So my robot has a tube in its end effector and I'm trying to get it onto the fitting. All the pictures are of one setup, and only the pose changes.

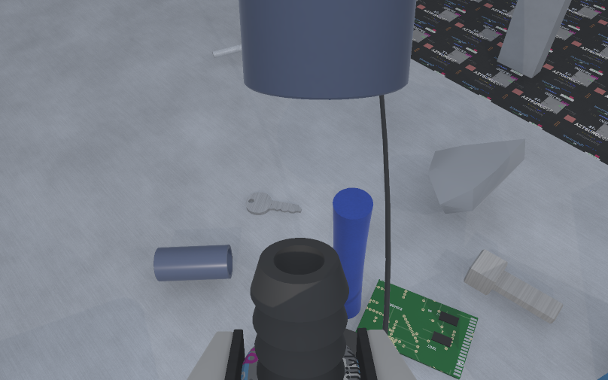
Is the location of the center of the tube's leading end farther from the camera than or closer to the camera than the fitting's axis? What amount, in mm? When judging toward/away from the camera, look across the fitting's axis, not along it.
0 mm

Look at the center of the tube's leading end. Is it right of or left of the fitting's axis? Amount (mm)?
right, 4 mm
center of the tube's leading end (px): (325, 81)
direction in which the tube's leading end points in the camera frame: [0.01, 0.88, 0.47]

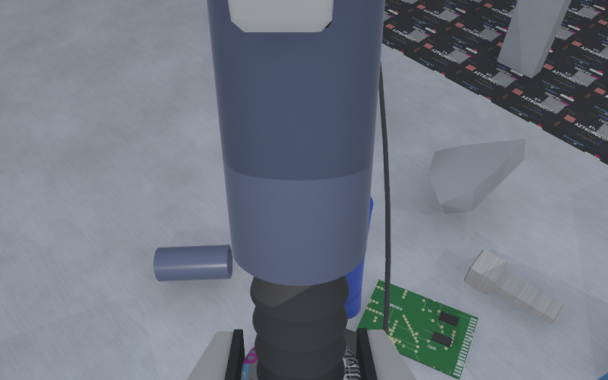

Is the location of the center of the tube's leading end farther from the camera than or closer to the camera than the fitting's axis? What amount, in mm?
0 mm

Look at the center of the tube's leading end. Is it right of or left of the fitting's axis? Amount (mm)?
0 mm
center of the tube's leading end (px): (299, 245)
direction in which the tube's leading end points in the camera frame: [0.02, 0.86, 0.51]

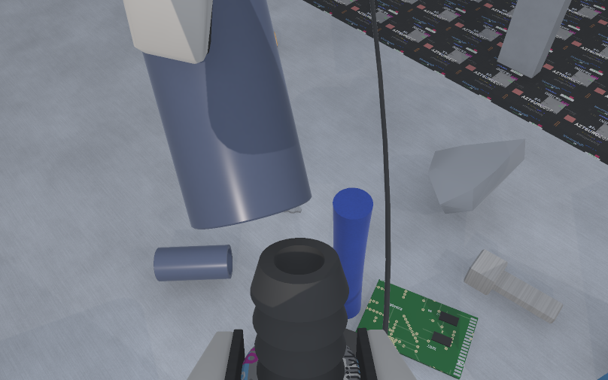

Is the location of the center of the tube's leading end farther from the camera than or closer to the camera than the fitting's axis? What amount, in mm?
farther, 9 mm

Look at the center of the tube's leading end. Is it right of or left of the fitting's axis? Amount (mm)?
left, 8 mm
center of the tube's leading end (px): (252, 211)
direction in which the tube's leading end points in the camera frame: [0.23, 0.96, 0.17]

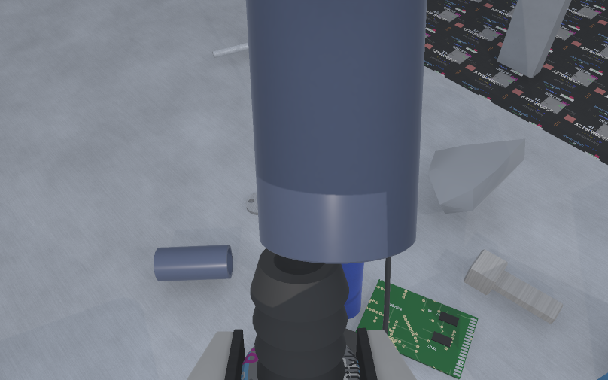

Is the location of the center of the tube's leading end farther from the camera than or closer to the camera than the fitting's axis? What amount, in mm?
closer, 8 mm

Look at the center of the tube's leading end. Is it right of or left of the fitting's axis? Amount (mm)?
right, 6 mm
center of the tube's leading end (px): (336, 235)
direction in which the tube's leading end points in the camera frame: [0.03, 0.96, 0.29]

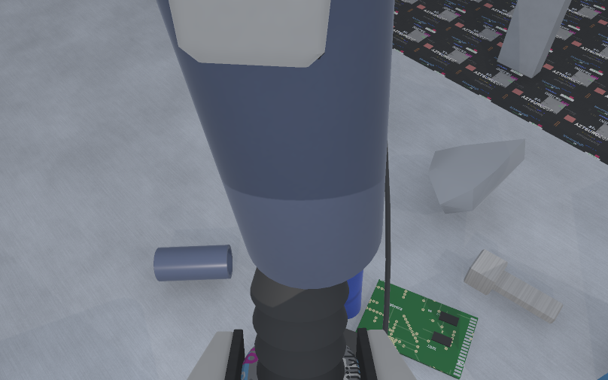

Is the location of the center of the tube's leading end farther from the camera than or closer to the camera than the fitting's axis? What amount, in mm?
0 mm

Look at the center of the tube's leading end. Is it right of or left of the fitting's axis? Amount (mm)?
right, 2 mm
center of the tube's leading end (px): (312, 229)
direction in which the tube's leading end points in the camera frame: [0.12, 0.59, 0.80]

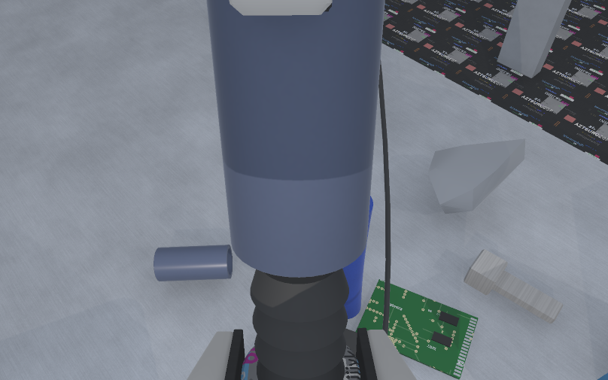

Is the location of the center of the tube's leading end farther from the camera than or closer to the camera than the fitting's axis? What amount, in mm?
0 mm

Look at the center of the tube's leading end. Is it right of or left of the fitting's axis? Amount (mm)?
0 mm
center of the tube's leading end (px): (298, 237)
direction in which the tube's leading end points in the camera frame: [0.02, 0.86, 0.51]

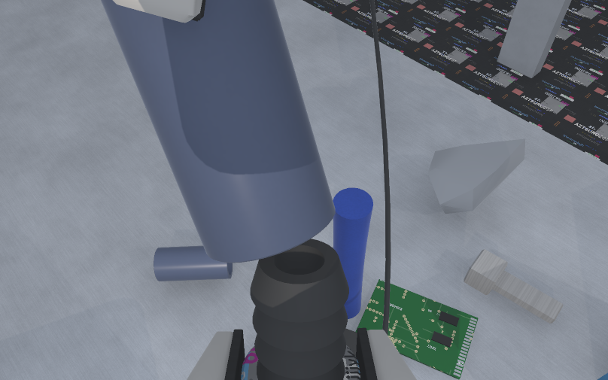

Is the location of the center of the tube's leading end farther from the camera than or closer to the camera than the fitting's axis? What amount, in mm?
farther, 1 mm

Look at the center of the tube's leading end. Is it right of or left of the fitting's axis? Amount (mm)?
left, 4 mm
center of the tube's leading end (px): (270, 228)
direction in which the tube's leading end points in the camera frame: [0.29, 0.89, 0.36]
